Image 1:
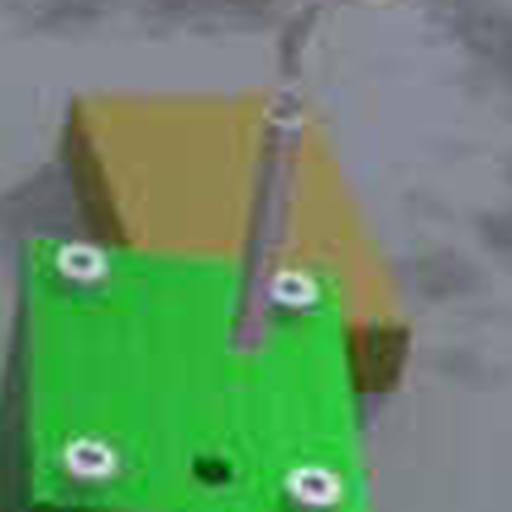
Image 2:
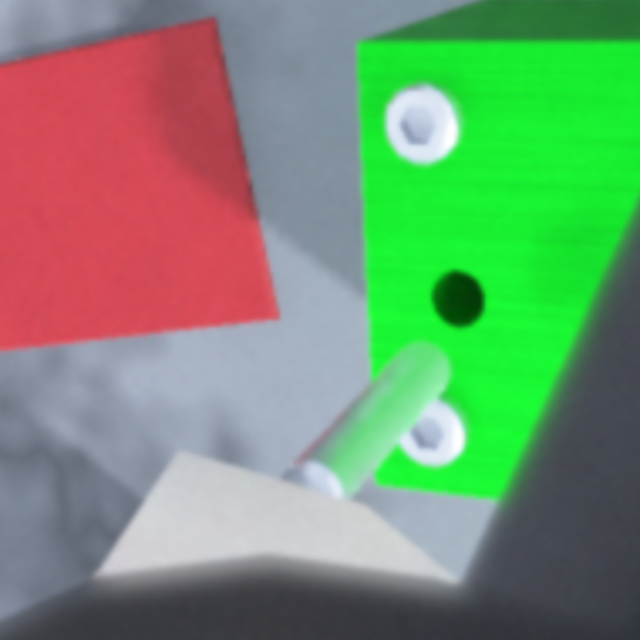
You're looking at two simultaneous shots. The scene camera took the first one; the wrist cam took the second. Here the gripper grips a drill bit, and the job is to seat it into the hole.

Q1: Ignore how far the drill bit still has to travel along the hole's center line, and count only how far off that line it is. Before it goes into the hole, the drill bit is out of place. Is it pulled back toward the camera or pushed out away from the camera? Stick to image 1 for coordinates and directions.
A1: Pushed out

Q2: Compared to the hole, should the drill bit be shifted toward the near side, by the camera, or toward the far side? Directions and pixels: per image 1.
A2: Toward the near side, 3.5 mm.

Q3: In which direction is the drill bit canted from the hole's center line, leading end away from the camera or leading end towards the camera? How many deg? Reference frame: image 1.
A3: towards, 10 deg

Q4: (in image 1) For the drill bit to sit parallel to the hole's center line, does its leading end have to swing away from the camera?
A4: yes

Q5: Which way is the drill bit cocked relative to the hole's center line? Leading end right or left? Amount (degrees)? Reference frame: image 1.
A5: right, 3 deg

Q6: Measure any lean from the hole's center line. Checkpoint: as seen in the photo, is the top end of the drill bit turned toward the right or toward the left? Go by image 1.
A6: left
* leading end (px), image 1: (244, 346)
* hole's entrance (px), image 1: (211, 471)
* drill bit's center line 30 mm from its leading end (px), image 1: (292, 78)
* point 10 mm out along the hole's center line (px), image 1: (229, 395)
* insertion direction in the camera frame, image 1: [-0.15, 0.88, 0.45]
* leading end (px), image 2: (423, 367)
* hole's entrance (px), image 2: (458, 299)
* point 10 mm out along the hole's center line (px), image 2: (401, 335)
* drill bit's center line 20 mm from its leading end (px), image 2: (338, 462)
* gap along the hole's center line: 13.6 mm
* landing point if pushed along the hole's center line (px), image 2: (500, 316)
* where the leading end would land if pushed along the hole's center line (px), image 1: (219, 450)

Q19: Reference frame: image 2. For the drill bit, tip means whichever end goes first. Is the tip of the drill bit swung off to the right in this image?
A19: No.

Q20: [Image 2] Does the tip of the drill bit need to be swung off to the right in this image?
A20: Yes.
